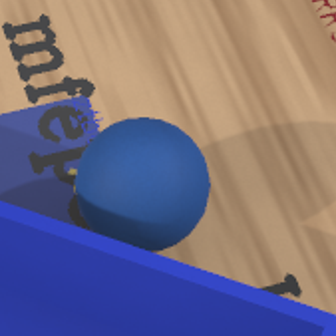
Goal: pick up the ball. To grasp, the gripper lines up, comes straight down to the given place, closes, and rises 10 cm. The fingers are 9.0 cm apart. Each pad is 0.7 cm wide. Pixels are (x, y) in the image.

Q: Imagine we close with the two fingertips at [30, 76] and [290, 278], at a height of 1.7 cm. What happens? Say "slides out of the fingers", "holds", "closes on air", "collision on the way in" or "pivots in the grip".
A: holds
